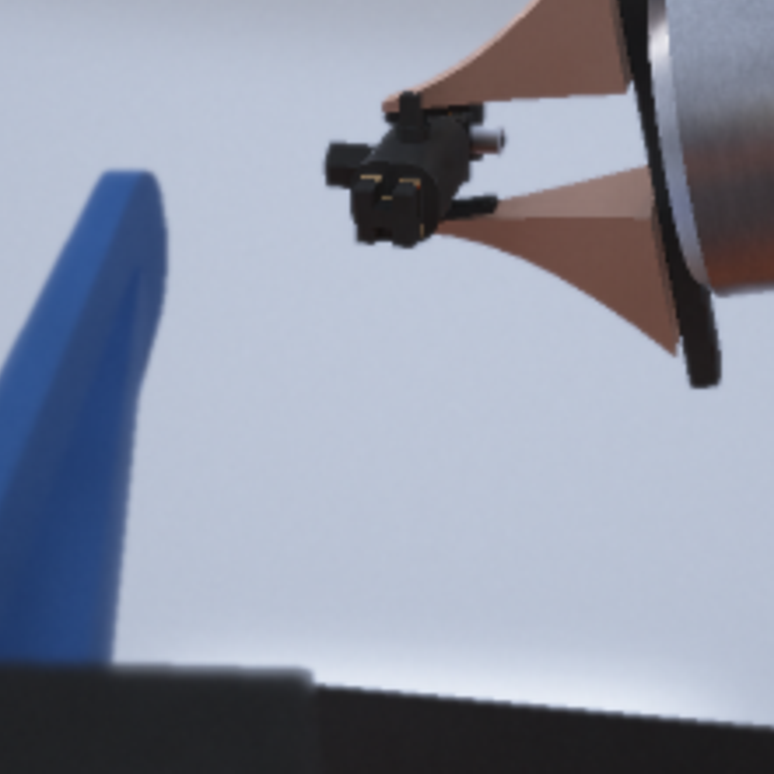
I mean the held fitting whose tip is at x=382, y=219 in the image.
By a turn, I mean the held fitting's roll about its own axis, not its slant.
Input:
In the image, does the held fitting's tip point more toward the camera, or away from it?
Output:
toward
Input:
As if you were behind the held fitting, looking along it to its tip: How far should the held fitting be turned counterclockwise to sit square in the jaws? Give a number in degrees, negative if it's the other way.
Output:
-13
